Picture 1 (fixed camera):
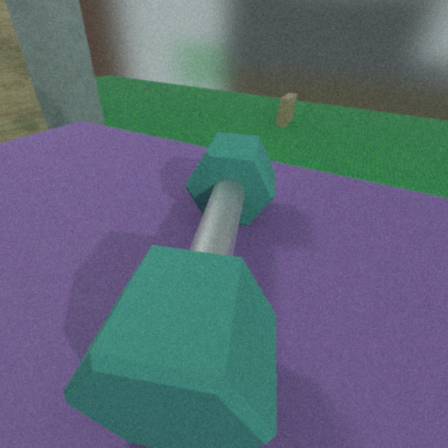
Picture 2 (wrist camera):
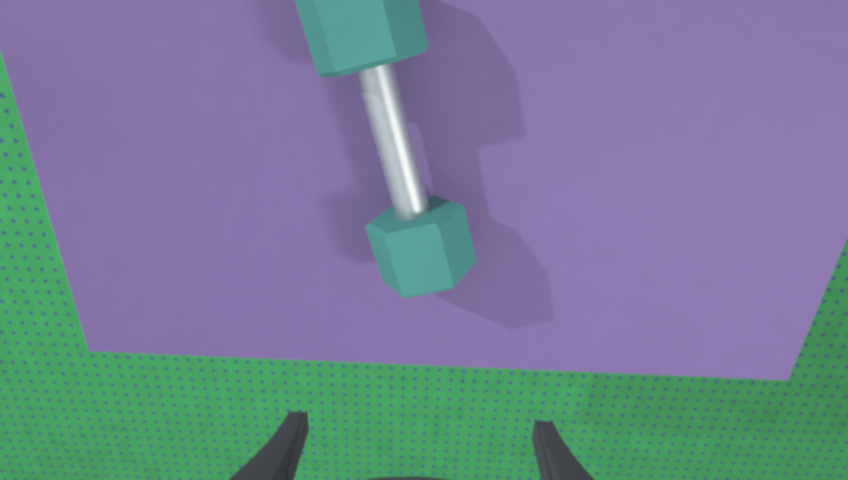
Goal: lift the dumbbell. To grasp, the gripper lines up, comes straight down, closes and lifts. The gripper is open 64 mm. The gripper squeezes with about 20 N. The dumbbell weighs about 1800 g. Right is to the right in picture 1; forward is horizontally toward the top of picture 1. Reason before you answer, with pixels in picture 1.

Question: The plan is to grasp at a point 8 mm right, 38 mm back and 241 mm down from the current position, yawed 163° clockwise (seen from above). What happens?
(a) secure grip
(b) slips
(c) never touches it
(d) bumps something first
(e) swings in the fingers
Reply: Open fingertips: (169, 258) and (262, 269)
Their height above the table: 3 mm
Way in: clear.
The fingers overlap it by 39 mm from their tips.
Width at the pads: 22 mm
Once gripped, the pads press on it head-on.
Weight: about 1800 g
Center of mass: (217, 231), 1 mm horizontally from the middle of where it's gripped
The pads can hold that.
Answer: a
